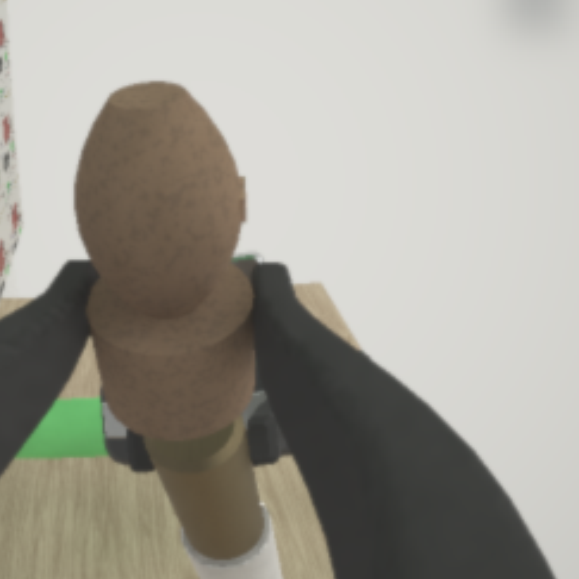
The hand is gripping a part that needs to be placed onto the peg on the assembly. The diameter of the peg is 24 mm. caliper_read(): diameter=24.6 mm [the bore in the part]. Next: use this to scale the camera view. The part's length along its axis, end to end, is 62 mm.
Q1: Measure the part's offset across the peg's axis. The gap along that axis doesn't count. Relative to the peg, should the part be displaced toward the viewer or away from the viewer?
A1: Away from the viewer

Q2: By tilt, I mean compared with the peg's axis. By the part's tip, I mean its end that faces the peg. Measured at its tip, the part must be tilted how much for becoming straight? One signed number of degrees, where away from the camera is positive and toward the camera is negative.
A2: +5°

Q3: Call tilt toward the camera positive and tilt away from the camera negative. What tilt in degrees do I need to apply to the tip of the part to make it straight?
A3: -5°

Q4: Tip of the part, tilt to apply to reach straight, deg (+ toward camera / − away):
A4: -5°

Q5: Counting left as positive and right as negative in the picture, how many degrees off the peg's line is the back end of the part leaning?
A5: -7°

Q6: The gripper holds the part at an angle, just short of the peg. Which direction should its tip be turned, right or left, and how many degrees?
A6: Right, 7 degrees

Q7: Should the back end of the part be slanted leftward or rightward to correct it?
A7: It should be slanted leftward.
